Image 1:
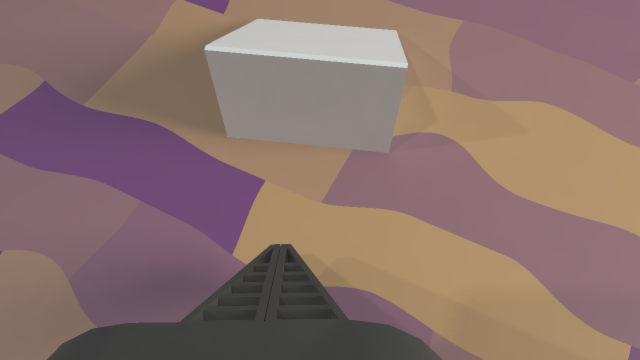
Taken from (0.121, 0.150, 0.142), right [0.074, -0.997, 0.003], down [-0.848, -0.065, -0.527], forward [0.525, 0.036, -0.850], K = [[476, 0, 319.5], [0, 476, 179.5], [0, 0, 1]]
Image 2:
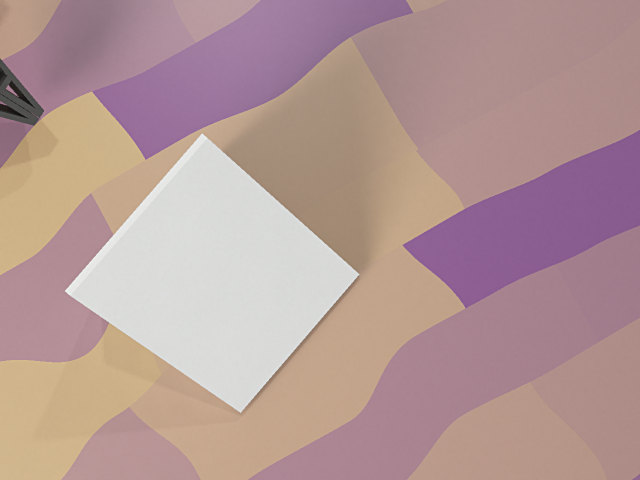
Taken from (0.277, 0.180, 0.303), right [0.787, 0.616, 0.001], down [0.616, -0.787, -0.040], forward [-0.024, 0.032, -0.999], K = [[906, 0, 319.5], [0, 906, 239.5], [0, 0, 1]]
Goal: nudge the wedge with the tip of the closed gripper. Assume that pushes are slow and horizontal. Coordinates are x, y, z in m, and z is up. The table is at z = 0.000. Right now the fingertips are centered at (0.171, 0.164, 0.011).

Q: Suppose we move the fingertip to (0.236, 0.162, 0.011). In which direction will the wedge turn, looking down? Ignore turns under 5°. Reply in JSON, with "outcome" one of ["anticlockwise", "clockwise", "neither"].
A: {"outcome": "neither"}

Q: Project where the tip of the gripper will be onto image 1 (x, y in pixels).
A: (310, 99)

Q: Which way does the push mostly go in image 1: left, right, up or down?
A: up

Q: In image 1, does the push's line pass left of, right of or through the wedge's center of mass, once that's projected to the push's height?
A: Through it
